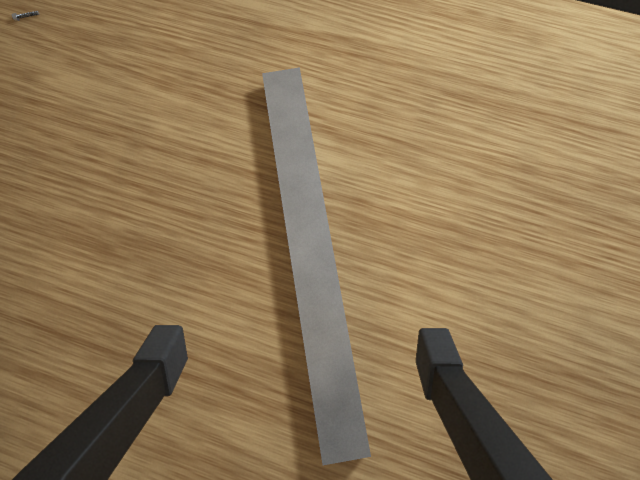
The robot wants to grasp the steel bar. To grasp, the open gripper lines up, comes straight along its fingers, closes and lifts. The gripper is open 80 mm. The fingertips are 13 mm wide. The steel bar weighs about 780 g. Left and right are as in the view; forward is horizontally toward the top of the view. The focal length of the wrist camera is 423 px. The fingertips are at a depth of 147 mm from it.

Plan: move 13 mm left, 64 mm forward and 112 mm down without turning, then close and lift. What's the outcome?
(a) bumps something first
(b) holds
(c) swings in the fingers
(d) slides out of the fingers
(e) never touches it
b

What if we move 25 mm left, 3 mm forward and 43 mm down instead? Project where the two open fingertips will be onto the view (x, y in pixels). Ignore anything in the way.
[162, 340] and [341, 342]

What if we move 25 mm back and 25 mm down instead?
[201, 410] and [407, 413]

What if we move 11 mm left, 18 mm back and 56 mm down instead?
[198, 388] and [371, 390]

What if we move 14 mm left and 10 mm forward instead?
[149, 314] and [374, 316]
